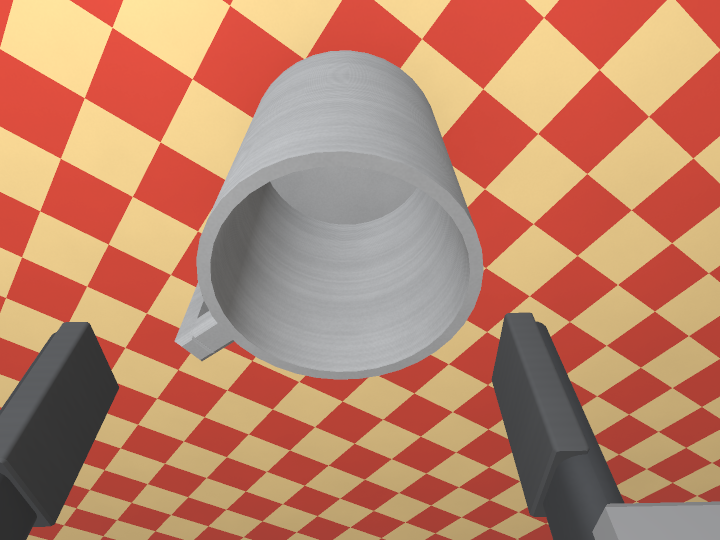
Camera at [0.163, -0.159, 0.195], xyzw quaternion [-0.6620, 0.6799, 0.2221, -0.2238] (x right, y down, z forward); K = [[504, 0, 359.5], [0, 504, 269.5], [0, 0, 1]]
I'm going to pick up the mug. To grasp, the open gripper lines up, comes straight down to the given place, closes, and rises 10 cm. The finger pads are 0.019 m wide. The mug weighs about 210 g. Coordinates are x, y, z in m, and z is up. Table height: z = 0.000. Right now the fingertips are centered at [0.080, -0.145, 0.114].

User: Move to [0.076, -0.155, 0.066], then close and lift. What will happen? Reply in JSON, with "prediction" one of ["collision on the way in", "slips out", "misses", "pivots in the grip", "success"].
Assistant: {"prediction": "success"}

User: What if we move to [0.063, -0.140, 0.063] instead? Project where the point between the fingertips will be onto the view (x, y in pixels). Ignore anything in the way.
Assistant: [304, 275]

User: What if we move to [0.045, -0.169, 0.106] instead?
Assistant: [401, 414]

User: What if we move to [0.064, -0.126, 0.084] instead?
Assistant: [249, 319]

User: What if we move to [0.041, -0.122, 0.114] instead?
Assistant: [230, 454]
